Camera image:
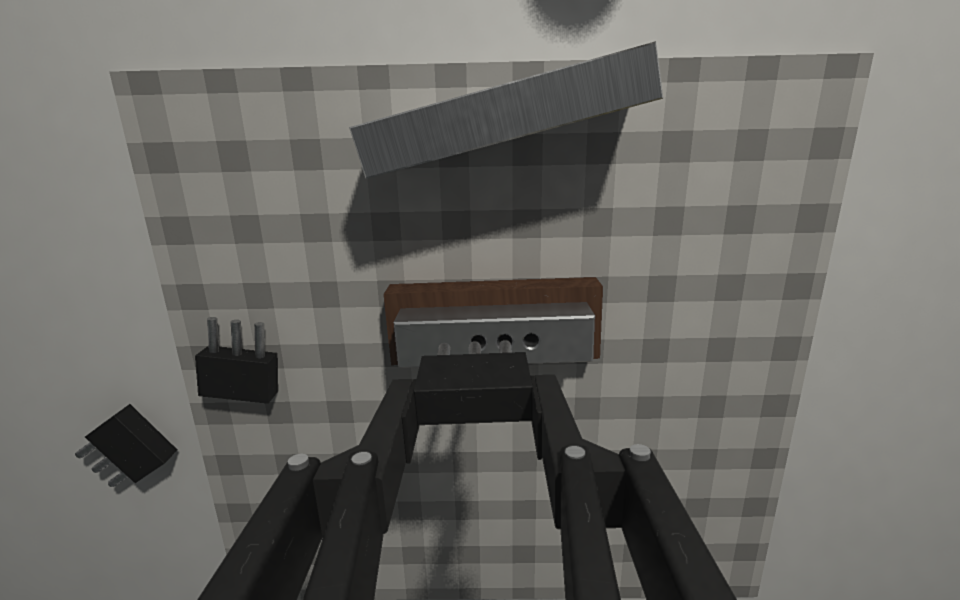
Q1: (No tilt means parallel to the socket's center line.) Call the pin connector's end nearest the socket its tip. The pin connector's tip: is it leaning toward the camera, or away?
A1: toward
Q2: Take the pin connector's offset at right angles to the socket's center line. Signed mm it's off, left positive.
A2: 12.8 mm
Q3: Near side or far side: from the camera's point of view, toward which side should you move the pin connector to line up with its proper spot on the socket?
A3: Far side
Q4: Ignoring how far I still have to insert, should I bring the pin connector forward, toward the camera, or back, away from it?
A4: I should bring it back.
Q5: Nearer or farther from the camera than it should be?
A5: nearer
